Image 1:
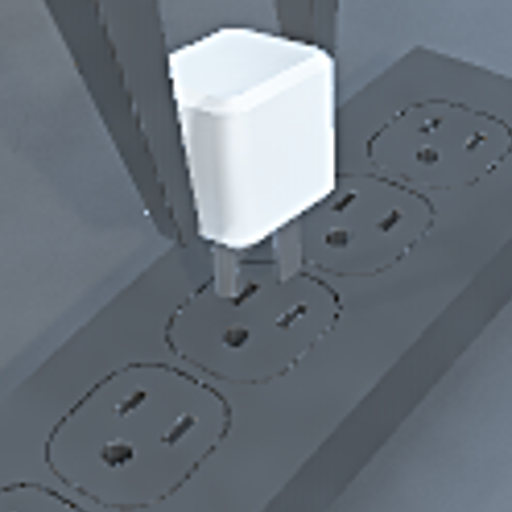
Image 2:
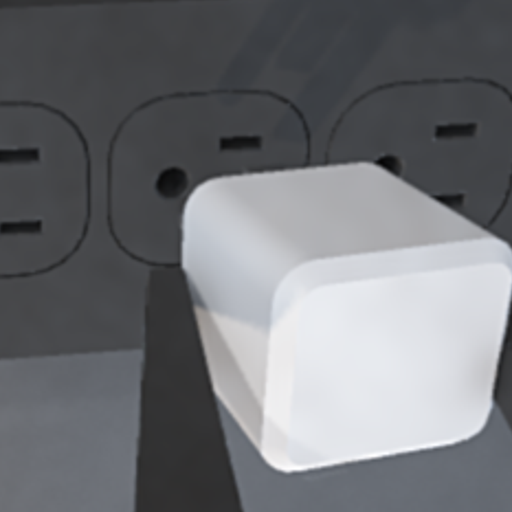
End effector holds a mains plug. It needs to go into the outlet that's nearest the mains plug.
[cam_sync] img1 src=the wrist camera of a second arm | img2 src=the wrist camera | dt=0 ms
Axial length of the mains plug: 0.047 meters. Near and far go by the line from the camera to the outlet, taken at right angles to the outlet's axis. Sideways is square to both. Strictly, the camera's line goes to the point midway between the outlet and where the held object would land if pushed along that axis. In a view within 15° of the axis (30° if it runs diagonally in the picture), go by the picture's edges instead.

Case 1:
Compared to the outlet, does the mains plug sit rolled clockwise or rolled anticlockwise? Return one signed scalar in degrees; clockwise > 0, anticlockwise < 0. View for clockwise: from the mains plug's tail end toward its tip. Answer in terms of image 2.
1

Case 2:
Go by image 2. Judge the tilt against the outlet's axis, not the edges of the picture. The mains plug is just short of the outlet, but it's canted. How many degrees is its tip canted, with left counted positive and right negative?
+9°
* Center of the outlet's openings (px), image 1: [253, 318]
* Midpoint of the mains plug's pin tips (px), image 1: [247, 278]
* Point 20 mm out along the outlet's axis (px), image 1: [241, 245]
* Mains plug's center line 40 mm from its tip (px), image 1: [233, 96]
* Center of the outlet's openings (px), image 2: [208, 181]
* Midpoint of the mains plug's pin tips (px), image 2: [227, 211]
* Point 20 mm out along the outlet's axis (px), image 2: [242, 238]
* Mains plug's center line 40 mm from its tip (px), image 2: [364, 335]
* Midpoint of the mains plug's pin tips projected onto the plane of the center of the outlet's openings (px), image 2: [209, 181]
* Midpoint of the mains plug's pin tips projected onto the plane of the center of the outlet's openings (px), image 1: [253, 317]
